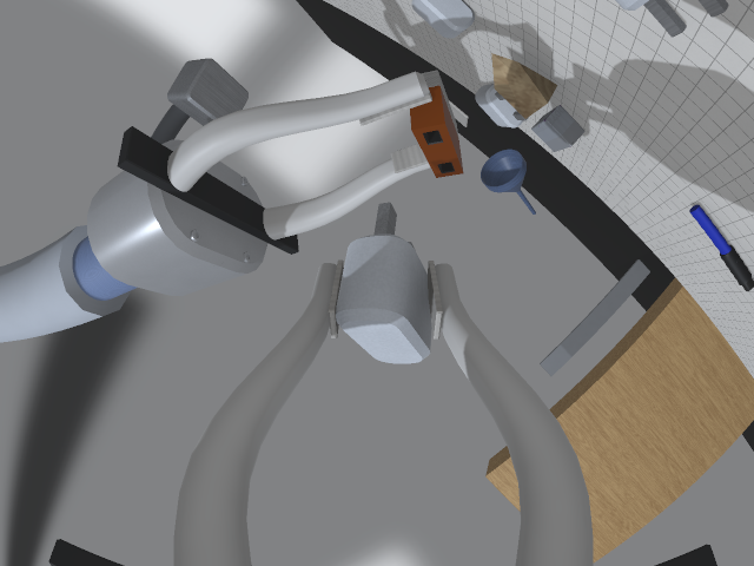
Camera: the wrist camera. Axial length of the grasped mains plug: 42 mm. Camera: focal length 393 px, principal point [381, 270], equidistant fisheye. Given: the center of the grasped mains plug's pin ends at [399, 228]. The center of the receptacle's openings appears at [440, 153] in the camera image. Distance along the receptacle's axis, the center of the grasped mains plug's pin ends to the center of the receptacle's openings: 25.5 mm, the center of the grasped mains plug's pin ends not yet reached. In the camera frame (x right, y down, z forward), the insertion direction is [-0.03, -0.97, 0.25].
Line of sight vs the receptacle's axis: 59°

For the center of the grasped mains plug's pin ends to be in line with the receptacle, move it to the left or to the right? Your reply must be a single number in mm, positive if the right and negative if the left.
+16.3

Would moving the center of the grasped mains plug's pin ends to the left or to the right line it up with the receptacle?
Right

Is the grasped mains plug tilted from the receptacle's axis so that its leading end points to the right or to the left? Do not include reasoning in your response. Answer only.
Right

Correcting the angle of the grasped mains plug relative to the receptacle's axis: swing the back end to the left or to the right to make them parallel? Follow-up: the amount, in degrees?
6° right

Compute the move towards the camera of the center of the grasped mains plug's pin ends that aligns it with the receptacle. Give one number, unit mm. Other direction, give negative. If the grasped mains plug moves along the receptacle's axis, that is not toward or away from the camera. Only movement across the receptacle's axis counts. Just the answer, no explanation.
+5.1

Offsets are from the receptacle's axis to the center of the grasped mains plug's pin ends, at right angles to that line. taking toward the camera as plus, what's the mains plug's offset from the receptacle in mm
-5.1 mm
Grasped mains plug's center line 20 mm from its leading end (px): [393, 278]

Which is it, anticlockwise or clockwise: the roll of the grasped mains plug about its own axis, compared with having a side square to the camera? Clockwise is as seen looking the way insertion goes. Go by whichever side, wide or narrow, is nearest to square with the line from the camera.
Anticlockwise

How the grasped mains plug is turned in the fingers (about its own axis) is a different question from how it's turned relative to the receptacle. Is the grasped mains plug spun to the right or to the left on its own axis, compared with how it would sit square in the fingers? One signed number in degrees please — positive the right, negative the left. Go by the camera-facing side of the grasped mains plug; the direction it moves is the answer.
-20
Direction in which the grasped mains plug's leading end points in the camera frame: [0.12, -0.86, 0.51]
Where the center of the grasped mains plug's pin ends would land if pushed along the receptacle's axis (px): [395, 163]
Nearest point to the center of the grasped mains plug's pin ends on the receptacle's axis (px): [446, 219]

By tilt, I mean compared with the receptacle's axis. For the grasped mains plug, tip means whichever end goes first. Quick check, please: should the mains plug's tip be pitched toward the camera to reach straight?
Yes
